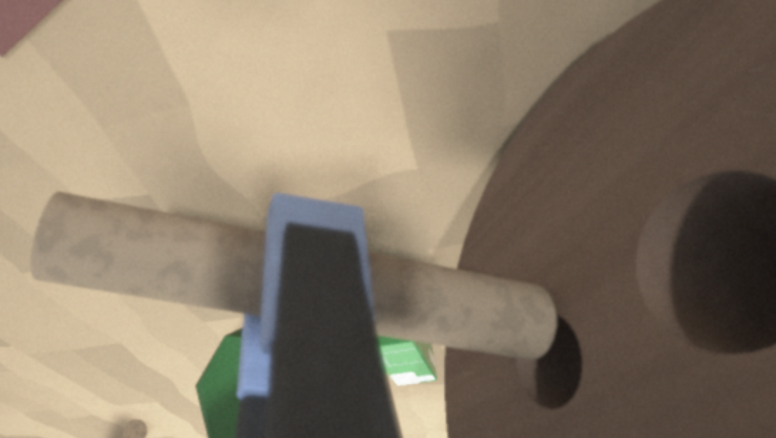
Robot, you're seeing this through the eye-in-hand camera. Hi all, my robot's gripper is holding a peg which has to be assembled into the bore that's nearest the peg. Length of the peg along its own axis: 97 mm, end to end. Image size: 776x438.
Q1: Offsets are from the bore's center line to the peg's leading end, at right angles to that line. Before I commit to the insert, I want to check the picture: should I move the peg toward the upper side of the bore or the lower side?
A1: Move it toward the lower side in the picture.
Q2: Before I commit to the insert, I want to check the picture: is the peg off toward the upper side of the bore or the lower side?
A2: It's off toward the upper side in the picture.
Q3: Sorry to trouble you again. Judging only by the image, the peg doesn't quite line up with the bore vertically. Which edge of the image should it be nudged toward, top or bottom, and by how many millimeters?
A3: Bottom, 7.1 mm
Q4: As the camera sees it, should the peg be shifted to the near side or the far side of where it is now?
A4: the near side
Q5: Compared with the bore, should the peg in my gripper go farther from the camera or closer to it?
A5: It should go closer to the camera.
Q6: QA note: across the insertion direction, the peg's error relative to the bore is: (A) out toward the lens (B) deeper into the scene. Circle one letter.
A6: B
